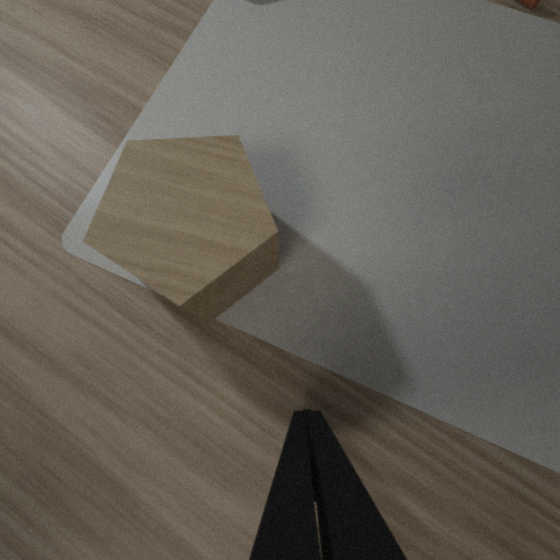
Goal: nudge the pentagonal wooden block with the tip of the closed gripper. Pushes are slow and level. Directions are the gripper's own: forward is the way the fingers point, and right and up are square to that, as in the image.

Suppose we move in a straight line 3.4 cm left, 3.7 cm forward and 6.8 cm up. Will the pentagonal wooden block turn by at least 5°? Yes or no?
Yes
